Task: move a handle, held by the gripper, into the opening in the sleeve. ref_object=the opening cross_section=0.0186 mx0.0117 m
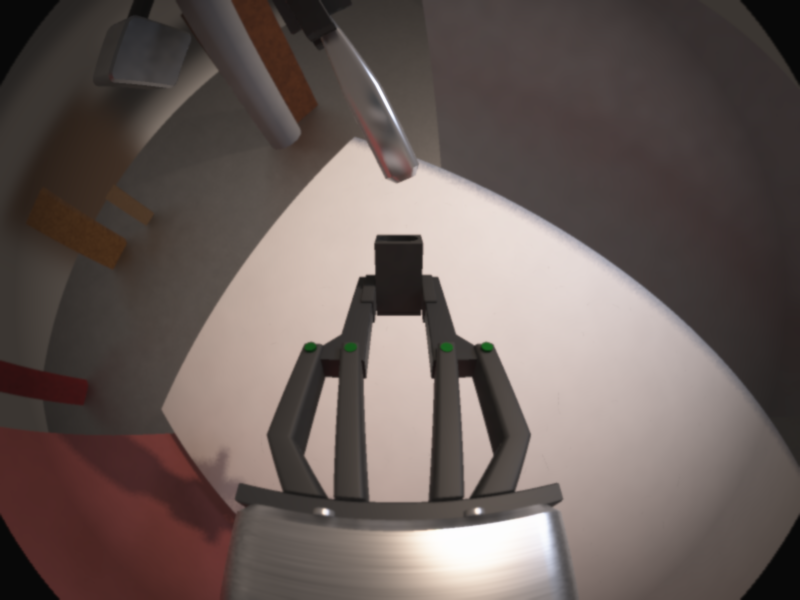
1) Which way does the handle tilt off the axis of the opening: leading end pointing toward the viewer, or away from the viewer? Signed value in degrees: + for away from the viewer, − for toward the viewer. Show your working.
If it were straight, the handle would be seen about 87° from end-on
It's seen about 83° from end-on
Its rear end leans 87 - 83 = 4° toward the viewer, so its leading end points away from the viewer
=> 4
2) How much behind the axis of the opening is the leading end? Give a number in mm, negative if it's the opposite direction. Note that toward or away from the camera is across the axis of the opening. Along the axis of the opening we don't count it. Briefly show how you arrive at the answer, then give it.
Leading end at x=405, y=179, opening at x=398, y=238
Gap along the axis ≈ 28.0 mm
Pushed straight in, it lands at x=405, y=238
Its miss has a component of 0.1 px toward the viewer
Scale that way ≈ 0.55 px/mm
Offset = 0.1 / 0.55 = 0.2 mm
=> -0.2
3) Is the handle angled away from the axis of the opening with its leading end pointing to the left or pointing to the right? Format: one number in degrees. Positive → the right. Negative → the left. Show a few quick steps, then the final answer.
Leading end at x=405, y=179
50 mm back along its center line: x=357, y=82
If it were straight, that would be at x=406, y=73
The difference has a component of 48.3 px to the left
At about 2.33 px/mm, that's 48.3 / 2.33 = 20.7 mm
Its rear end leans asin(20.7 / 50) = 24° that way, so its leading end points to the right
=> 24
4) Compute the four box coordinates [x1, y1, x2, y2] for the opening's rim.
[379, 234, 418, 241]
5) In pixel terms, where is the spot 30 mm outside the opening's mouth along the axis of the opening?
x=398, y=174
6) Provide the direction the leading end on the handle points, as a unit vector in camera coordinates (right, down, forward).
[0.41, 0.77, 0.48]
